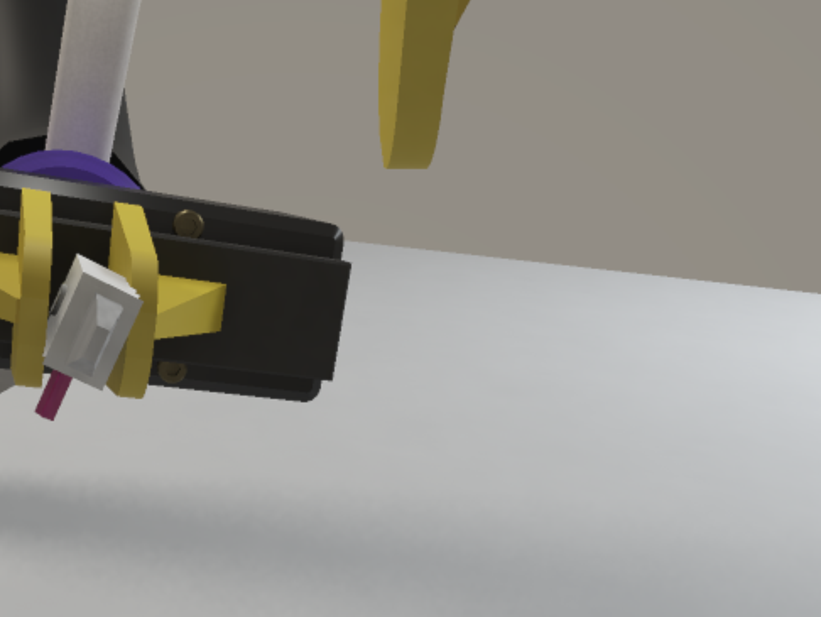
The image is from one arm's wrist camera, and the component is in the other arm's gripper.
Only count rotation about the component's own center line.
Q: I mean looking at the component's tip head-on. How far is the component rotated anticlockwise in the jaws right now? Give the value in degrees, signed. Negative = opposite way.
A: -19
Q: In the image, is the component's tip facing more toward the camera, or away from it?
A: Toward
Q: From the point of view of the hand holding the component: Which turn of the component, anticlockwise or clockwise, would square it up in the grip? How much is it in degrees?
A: 19° clockwise
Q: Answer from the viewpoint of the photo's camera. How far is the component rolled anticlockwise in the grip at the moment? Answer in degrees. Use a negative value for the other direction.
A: -19
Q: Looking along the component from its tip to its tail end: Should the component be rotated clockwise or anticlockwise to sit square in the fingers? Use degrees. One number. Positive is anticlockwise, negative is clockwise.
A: 19
